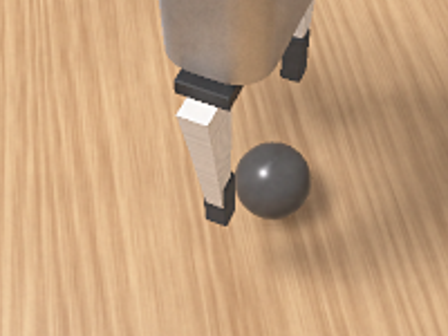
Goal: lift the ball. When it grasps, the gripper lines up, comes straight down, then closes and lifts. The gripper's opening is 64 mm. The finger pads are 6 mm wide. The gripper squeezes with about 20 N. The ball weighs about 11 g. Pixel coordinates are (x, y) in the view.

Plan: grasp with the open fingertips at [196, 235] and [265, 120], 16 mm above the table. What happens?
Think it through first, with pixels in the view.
Way in: clear.
The fingers overlap it by 9 mm from their tips.
They only catch its edge, so the first finger pushes it aside.
Answer: A finger catches its edge, and pushes it aside.
